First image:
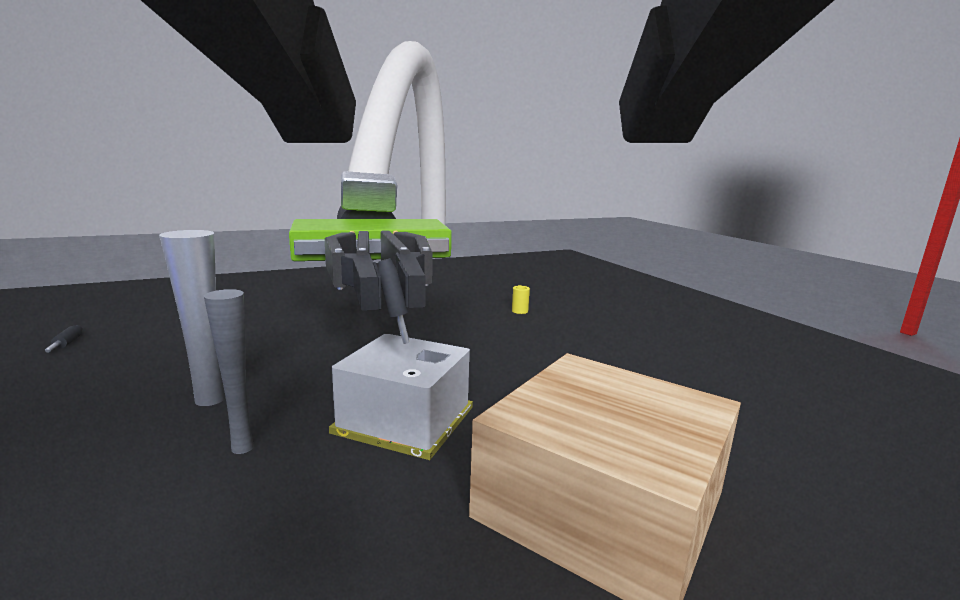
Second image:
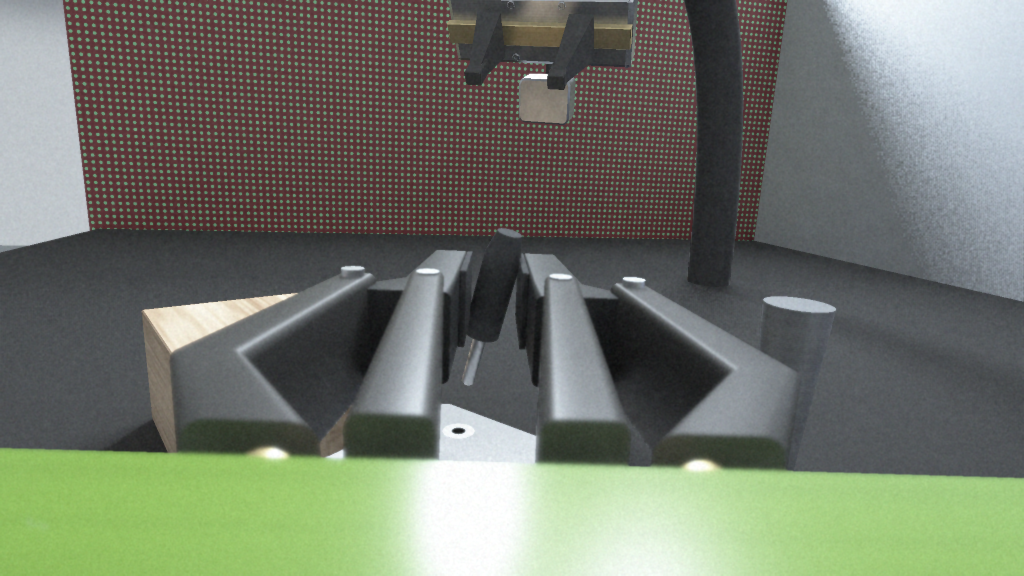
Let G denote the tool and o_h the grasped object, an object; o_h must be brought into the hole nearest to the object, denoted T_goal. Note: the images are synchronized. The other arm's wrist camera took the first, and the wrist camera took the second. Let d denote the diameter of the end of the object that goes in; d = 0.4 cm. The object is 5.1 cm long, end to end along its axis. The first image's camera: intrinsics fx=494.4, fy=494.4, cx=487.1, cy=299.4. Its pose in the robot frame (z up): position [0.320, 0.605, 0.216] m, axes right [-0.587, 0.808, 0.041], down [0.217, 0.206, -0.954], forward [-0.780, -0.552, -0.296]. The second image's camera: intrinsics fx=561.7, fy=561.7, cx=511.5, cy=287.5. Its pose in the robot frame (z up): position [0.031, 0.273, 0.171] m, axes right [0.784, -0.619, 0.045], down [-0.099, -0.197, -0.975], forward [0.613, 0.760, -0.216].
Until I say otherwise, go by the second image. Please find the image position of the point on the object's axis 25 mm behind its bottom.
(487, 312)

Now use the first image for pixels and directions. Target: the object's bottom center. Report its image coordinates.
(406, 343)

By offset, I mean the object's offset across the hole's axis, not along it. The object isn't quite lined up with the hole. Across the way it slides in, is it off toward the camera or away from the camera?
away

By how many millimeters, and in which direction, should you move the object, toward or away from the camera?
3 mm toward the camera

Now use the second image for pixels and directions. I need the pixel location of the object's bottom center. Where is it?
(467, 382)

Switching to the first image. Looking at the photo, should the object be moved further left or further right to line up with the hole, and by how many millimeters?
Further right, 3 mm

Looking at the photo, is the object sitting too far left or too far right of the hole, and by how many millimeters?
Too far left, 3 mm

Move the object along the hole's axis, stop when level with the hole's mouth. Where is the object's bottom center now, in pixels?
(406, 371)

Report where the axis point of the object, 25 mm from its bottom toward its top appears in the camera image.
(395, 302)

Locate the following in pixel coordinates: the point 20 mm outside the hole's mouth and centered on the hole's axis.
(411, 342)

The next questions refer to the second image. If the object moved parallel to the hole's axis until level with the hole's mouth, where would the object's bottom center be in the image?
(465, 436)

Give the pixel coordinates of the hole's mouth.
(458, 431)

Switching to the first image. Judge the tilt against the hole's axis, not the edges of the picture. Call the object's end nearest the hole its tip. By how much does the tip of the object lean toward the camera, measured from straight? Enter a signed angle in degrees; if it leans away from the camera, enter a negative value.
7°

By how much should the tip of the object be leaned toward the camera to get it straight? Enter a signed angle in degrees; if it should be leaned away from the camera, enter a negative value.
-7°

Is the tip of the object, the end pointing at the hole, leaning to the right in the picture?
Yes

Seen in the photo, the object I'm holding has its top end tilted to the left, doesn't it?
Yes

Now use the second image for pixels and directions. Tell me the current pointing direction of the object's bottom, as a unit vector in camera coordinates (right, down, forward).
[-0.26, 0.90, 0.36]

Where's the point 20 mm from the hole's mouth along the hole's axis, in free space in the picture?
(460, 373)

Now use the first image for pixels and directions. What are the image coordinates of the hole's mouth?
(411, 373)
